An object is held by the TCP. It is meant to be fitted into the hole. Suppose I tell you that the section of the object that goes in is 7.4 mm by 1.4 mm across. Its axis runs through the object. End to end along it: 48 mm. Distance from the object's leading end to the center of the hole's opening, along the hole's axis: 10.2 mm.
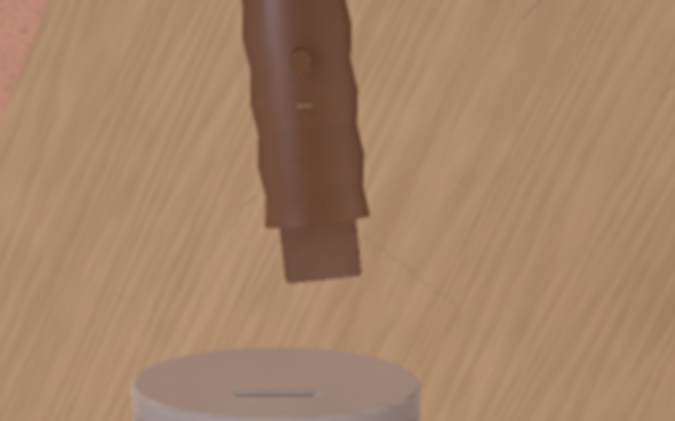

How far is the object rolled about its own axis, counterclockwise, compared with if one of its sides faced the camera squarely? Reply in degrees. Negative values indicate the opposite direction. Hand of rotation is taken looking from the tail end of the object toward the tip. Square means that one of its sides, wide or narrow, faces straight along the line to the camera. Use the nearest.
0.2
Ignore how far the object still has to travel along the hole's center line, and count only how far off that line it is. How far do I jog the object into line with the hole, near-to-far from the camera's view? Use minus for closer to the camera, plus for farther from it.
-4.8 mm
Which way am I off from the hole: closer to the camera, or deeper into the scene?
Deeper into the scene.
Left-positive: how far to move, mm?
4.6 mm
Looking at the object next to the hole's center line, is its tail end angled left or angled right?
Left
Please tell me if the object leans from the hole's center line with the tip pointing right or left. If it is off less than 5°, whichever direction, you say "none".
Right
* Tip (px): (323, 278)
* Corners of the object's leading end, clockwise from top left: (285, 280), (361, 272), (362, 276), (285, 284)
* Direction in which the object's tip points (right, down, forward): [0.12, 0.96, 0.26]
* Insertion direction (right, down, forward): [0.00, 0.98, 0.19]
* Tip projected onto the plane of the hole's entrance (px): (322, 380)
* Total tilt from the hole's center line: 8.0°
